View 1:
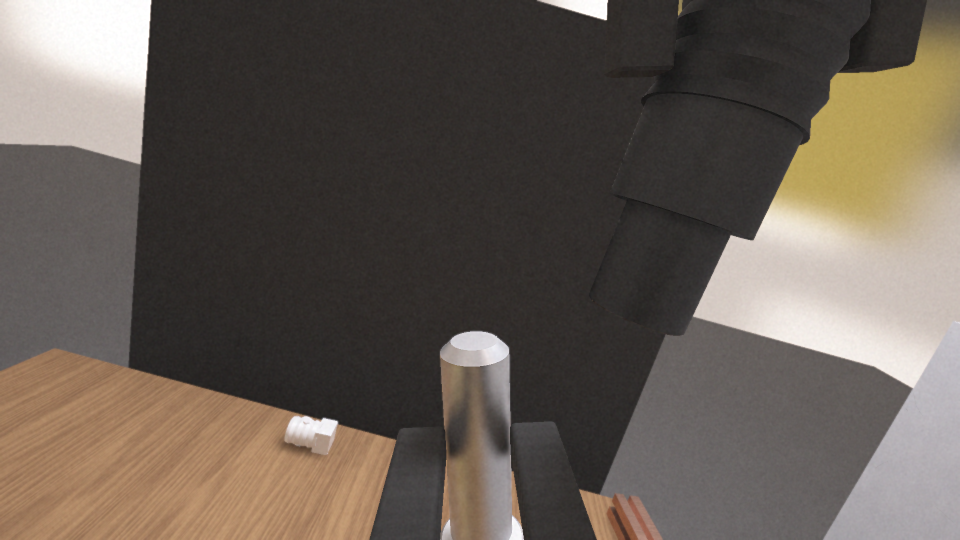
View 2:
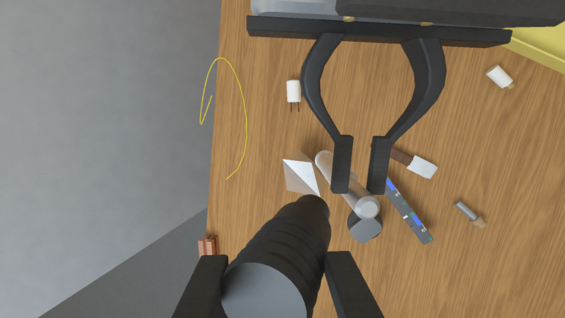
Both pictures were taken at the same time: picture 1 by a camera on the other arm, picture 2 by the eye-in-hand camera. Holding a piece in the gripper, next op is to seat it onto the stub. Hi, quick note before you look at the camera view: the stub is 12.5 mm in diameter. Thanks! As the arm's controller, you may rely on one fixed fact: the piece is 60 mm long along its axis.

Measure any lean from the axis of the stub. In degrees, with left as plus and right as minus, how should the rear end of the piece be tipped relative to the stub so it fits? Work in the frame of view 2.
-20°
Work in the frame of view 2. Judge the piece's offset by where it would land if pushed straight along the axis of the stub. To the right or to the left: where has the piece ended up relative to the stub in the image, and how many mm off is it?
To the left, 28.7 mm
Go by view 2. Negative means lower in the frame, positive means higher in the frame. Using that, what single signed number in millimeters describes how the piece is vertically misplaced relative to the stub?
+1.1 mm
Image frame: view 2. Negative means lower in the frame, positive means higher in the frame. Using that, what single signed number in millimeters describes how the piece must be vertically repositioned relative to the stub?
-1.1 mm
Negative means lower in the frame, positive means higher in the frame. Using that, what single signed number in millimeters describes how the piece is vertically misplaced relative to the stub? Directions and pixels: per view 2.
+1.1 mm
